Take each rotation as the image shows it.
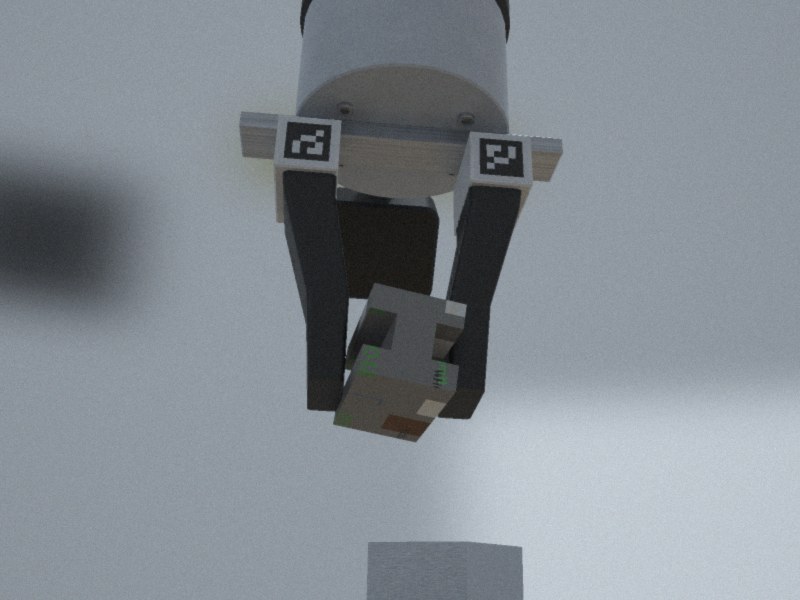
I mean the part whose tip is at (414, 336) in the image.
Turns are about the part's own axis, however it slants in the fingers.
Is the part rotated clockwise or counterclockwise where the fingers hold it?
Clockwise
